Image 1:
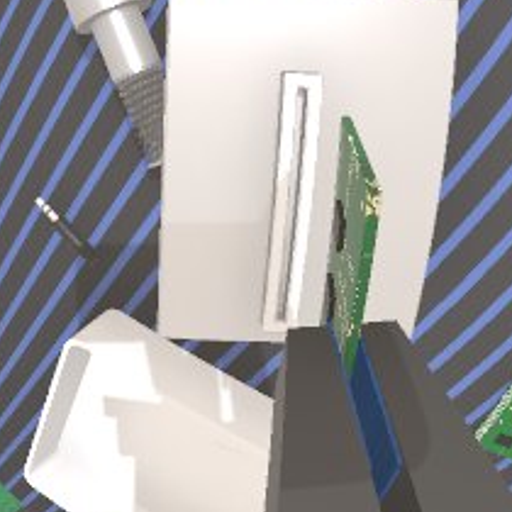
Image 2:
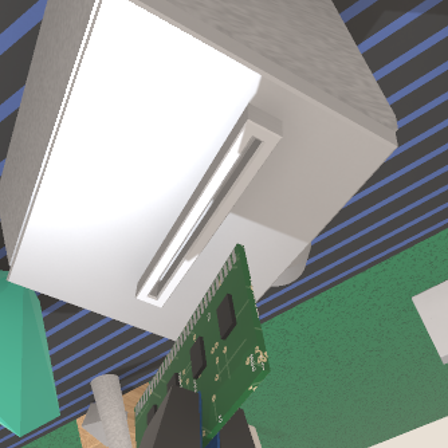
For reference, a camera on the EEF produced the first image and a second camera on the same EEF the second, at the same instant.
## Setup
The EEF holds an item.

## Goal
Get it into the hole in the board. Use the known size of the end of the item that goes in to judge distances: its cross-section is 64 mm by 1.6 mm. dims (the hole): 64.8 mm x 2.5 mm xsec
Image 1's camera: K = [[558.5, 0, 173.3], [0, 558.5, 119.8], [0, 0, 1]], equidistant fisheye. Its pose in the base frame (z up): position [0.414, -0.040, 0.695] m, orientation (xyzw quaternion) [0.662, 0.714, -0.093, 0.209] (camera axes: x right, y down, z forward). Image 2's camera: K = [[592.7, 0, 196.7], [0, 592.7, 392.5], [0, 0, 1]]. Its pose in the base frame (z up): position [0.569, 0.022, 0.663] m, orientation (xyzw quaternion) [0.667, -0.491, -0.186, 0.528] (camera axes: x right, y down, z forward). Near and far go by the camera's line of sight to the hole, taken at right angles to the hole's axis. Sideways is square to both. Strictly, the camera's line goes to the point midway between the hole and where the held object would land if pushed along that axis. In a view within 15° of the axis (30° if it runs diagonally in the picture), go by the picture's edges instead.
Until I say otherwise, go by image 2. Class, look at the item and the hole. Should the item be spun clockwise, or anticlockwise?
clockwise

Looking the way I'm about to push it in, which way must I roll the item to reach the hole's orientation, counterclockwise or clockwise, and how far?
Clockwise, 2°.

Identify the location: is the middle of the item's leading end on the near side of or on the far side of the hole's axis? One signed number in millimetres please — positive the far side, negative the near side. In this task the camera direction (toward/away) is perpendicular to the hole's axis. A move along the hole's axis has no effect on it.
0

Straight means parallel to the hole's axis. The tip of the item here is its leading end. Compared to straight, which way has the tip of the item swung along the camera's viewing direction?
Away from the camera

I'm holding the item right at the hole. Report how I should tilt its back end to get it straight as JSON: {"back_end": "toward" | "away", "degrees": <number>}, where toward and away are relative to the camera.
{"back_end": "away", "degrees": 3}

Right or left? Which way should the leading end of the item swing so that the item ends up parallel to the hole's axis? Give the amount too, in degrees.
Right, 9 degrees

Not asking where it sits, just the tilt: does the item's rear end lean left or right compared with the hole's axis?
Right
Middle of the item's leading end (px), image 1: (329, 275)
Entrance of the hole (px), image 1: (293, 213)
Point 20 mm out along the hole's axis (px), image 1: (306, 243)
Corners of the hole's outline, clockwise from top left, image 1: (298, 89), (308, 90), (284, 321), (276, 321)
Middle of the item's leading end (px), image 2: (180, 338)
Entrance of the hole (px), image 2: (197, 230)
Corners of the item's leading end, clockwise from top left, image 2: (234, 246), (241, 248), (140, 406), (135, 405)
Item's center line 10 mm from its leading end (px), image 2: (183, 370)
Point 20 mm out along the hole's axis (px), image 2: (192, 282)
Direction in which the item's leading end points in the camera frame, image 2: [-0.10, -0.81, 0.57]
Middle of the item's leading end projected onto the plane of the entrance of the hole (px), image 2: (191, 231)
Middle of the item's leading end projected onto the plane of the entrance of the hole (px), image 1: (298, 210)

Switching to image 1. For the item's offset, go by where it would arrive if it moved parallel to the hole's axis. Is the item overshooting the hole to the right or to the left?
right

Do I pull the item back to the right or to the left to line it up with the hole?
left
